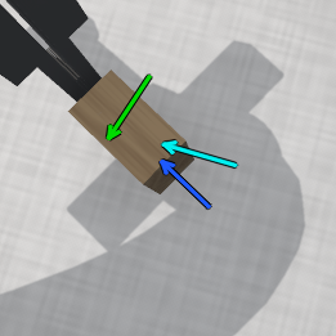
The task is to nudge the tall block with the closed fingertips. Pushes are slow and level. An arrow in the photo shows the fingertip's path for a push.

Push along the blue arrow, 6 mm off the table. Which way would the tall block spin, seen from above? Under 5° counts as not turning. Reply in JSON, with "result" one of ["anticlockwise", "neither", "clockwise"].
{"result": "neither"}
